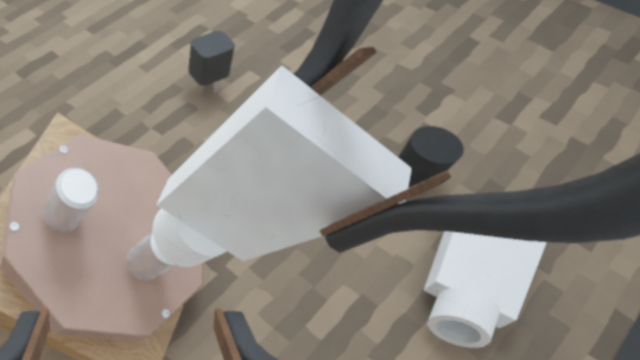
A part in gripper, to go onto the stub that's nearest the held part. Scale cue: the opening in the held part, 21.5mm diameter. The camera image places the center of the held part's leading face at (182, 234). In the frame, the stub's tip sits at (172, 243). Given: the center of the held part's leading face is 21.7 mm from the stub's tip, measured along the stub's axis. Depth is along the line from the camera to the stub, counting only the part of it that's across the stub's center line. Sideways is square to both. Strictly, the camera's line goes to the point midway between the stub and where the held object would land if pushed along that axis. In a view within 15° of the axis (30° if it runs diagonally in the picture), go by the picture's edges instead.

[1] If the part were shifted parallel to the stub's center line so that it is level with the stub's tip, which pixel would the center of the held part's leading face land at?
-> (161, 249)
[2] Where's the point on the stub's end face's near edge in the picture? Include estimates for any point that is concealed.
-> (159, 251)
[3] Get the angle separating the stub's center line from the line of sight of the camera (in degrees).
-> 33°
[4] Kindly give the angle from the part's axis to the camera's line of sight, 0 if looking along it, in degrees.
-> 34°
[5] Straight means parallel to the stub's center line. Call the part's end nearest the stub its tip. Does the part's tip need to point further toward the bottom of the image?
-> Yes
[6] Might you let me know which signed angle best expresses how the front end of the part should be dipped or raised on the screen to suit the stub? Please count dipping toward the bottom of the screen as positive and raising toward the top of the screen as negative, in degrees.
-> +3°
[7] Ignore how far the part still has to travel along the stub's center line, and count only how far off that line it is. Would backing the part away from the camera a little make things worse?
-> No
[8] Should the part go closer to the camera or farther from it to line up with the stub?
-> Farther
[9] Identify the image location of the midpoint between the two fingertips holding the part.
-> (297, 178)
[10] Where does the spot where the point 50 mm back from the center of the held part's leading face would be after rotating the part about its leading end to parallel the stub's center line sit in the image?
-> (249, 187)
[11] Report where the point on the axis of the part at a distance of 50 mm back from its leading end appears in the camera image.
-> (253, 193)
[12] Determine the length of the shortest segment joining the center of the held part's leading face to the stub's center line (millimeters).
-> 6.8 mm
